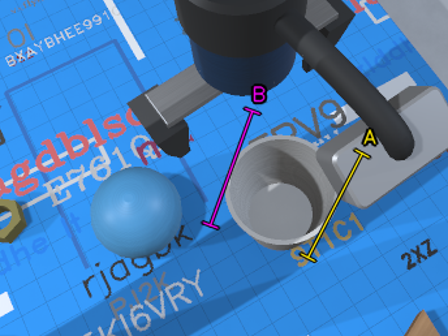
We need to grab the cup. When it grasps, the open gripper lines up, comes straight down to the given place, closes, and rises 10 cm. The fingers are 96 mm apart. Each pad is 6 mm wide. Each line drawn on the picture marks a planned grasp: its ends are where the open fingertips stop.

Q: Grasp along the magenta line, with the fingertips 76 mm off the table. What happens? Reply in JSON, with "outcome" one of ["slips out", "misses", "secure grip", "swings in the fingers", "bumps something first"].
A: {"outcome": "misses"}
